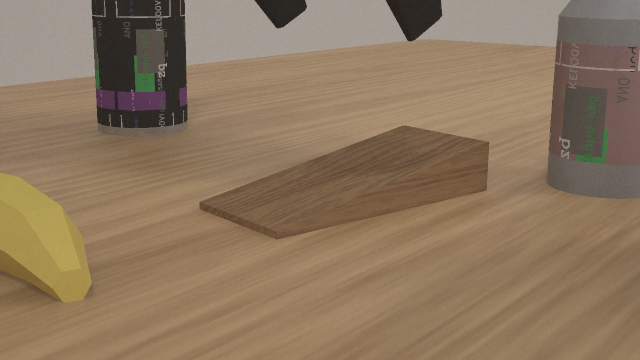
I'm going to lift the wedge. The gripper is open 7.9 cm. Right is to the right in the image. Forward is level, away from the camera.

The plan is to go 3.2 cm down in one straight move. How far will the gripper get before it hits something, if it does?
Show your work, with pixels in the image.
Path of the gripper's tip: (353, 23) to (351, 102)
Height above the table: 7.3 cm to 4.1 cm
Nothing is in the way.
Answer: All the way
